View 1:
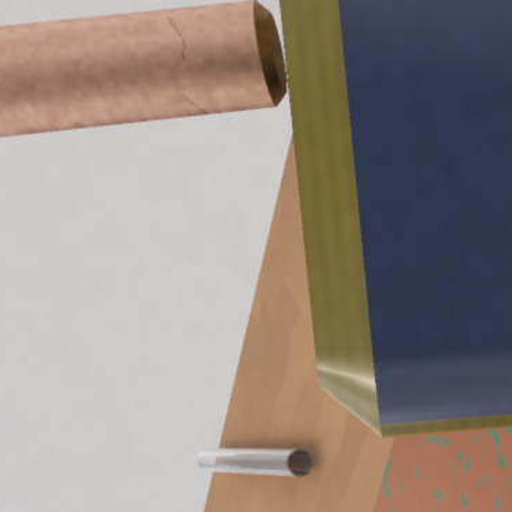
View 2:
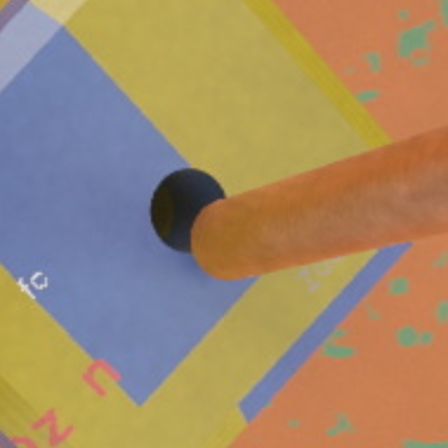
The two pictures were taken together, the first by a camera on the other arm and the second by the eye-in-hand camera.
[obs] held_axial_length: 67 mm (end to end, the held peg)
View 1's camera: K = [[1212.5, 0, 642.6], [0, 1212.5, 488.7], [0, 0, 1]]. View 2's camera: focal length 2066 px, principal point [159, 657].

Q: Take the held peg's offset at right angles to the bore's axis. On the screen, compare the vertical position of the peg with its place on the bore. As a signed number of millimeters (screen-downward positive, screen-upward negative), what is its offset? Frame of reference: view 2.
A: +1.5 mm

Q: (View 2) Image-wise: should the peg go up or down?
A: Up

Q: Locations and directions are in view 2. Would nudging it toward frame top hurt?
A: No

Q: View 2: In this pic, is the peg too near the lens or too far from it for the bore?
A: Too far

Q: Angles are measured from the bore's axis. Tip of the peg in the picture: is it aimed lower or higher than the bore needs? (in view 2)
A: lower

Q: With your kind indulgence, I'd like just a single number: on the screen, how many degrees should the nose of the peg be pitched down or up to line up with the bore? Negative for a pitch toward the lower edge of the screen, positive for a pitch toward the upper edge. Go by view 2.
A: +6°
